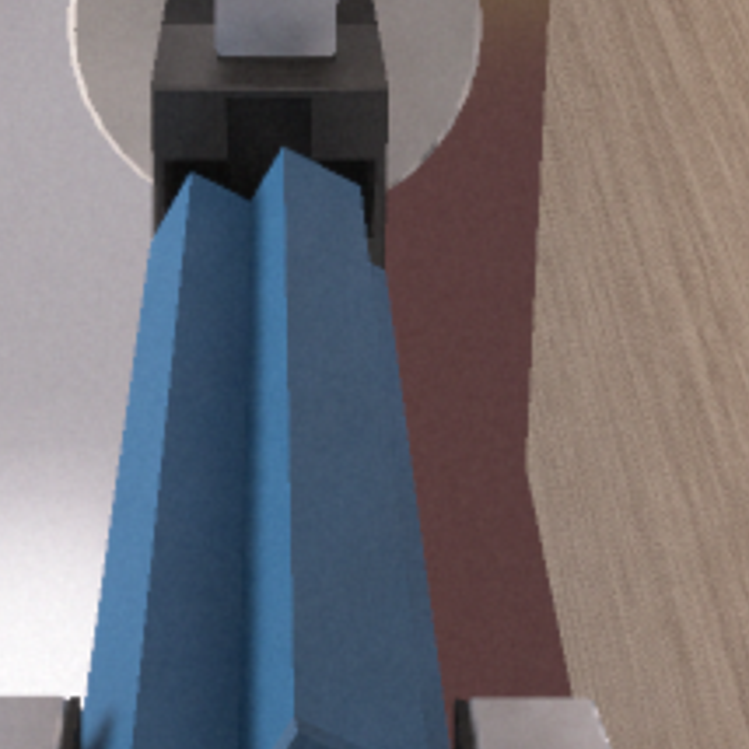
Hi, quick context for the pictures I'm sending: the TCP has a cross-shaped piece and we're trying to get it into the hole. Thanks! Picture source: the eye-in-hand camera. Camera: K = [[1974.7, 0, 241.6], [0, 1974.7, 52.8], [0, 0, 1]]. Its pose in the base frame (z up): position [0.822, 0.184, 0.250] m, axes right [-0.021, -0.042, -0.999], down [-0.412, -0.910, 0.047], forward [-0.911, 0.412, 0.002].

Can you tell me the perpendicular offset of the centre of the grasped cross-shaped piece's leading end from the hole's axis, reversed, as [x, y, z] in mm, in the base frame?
[1.5, 1.6, -0.2]
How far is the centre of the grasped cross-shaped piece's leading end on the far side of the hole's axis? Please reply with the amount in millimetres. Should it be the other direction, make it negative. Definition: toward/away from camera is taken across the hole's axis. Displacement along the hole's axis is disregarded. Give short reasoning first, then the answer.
Leading end at x=268, y=254, hole at x=269, y=198
Gap along the axis ≈ 12.8 mm
Pushed straight in, it lands at x=268, y=214
Its miss has a component of 16.0 px farther from the camera
Scale that way ≈ 7.18 px/mm
Offset = 16.0 / 7.18 = 2.2 mm
Answer: 2.2
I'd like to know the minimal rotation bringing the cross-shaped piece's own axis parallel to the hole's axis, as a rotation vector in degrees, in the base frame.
[0, 0, 0]
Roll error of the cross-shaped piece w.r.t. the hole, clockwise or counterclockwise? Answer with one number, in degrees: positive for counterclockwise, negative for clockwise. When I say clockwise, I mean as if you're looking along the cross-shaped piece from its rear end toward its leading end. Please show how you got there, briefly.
Across its leading end, its midline runs from x=175, y=207 to x=359, y=301
Matched to the hole, that would run from x=163, y=254 to x=373, y=255
So it's rolled about 29° clockwise
Answer: -29
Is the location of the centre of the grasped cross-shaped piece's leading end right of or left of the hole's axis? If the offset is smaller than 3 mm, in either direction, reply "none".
none
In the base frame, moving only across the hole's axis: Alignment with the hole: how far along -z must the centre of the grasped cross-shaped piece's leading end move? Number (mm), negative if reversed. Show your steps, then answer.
Move right ≈ 0.1 mm, along [-0.01, -0.05, -1.00]
Move farther from the camera ≈ -2.2 mm, along [-0.67, -0.74, 0.04]
z: 0.1 × -1.0 + -2.2 × 0.04 = -0.2 mm
Answer: 0.2
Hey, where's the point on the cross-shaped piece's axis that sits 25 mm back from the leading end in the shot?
x=267, y=345
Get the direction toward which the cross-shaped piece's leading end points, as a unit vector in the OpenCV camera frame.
[0.01, -0.31, 0.95]
